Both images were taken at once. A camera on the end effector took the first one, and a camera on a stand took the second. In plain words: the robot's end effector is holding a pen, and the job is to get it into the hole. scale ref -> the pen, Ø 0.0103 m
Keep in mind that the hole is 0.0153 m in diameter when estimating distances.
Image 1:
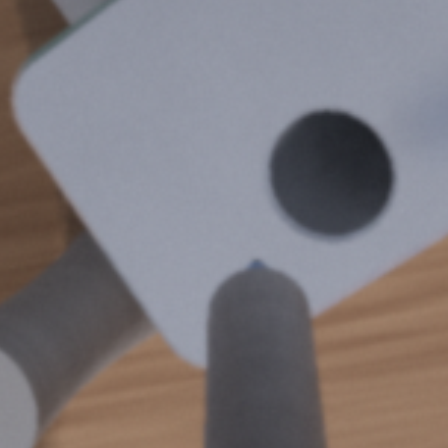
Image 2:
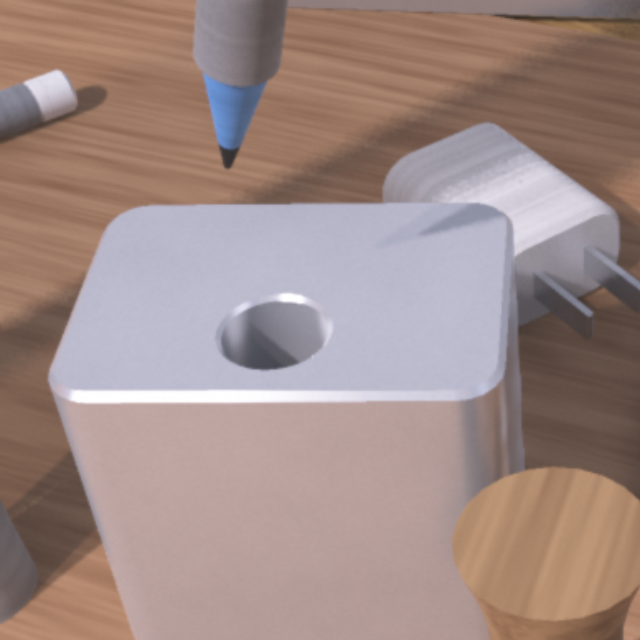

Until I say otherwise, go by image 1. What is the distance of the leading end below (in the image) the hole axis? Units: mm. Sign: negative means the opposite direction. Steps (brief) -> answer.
Leading end at [256, 263], hole at [328, 174]
Gap along the axis ≈ 29.5 mm
Pushed straight in, it lands at [328, 195]
Its miss has a component of 20.2 px down in the image
Scale that way ≈ 8.21 px/mm
Offset = 20.2 / 8.21 = 2.5 mm
=> +2.5
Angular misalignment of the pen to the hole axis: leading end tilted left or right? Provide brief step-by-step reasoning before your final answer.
Leading end at [256, 263]
50 mm back along its center line: [264, 430]
If it were straight, that would be at [85, 425]
The difference has a component of 170.7 px right
At about 11.18 px/mm, that's 170.7 / 11.18 = 15.3 mm
Its rear end leans asin(15.3 / 50) = 18° that way, so its leading end points left
=> left
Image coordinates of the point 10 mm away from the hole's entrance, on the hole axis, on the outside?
[306, 195]
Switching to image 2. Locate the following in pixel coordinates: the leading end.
[227, 166]
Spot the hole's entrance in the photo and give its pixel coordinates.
[274, 331]
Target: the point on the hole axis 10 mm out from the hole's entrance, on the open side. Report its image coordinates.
[263, 275]
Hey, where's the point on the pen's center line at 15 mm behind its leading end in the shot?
[235, 78]
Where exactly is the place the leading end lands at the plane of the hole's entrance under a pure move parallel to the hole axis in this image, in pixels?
[262, 340]
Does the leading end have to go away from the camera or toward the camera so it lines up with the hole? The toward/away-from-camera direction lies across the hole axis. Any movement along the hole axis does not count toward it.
away
